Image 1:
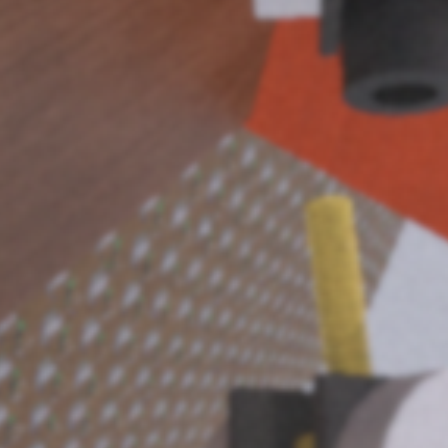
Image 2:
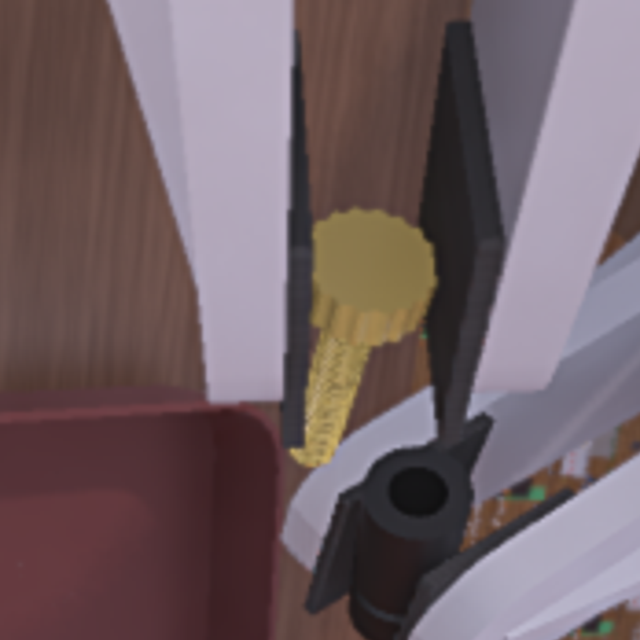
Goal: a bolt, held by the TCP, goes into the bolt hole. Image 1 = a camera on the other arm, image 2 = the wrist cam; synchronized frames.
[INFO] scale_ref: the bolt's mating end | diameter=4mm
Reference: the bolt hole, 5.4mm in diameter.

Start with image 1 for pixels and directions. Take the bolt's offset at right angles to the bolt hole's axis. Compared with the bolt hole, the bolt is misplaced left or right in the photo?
Left

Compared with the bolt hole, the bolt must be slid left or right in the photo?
Right

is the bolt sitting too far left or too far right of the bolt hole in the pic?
too far left

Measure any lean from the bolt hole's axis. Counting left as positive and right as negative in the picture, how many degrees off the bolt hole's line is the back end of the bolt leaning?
-5°

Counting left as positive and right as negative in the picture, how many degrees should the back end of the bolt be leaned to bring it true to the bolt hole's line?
5°

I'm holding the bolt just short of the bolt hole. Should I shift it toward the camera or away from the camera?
I should shift it toward the camera.

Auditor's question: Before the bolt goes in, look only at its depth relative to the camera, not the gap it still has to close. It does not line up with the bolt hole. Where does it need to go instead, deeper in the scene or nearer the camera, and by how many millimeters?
Nearer the camera, 6.9 mm

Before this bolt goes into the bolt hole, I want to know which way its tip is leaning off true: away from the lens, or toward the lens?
Away from the lens

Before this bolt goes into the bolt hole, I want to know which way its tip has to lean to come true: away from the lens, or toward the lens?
Toward the lens

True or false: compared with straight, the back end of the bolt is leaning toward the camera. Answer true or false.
true
